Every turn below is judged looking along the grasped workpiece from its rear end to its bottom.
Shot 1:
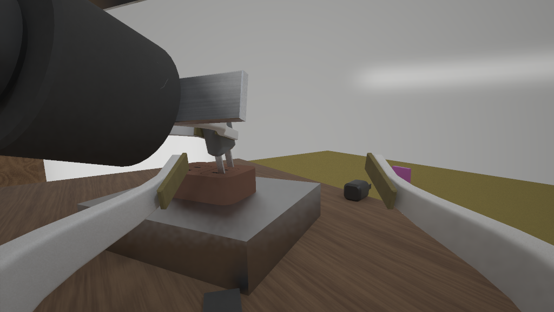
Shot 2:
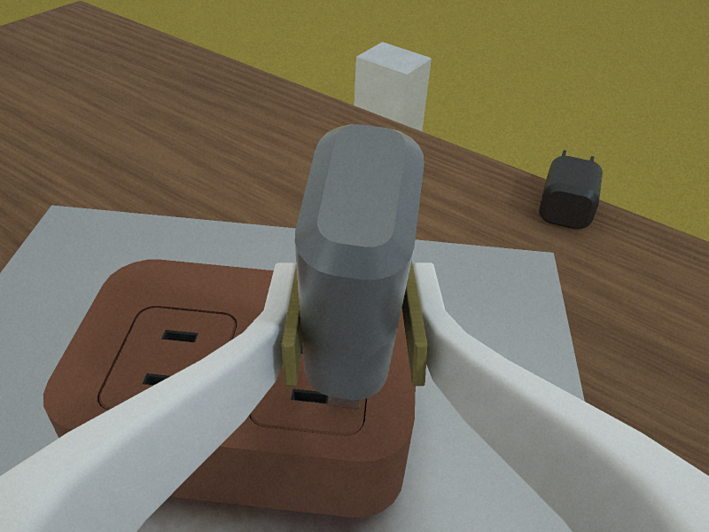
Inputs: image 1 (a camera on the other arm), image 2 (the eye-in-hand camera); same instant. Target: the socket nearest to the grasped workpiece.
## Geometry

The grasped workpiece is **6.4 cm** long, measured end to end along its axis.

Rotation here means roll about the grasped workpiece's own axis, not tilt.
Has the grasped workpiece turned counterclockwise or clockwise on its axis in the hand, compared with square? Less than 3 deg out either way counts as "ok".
clockwise
